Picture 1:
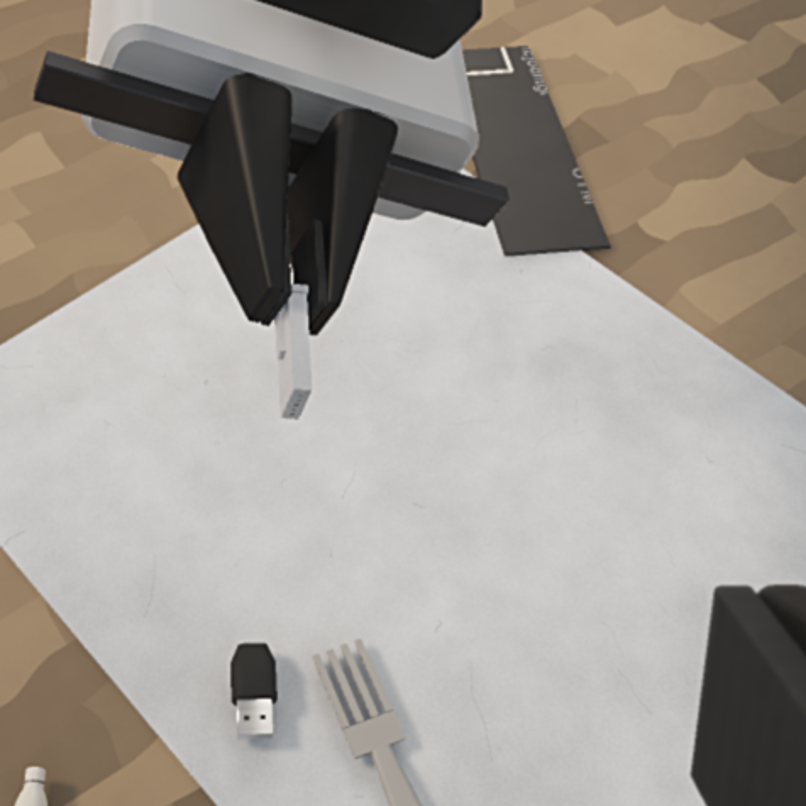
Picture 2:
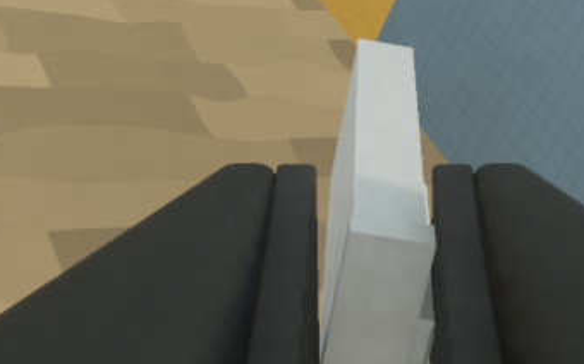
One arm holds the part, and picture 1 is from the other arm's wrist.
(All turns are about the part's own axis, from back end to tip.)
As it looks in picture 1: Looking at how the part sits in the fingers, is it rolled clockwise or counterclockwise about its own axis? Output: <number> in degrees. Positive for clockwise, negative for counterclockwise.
-10.7
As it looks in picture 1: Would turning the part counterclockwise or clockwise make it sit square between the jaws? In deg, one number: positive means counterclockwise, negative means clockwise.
-10.7
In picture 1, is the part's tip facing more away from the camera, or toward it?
toward
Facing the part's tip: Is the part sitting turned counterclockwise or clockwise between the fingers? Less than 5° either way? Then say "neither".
counterclockwise
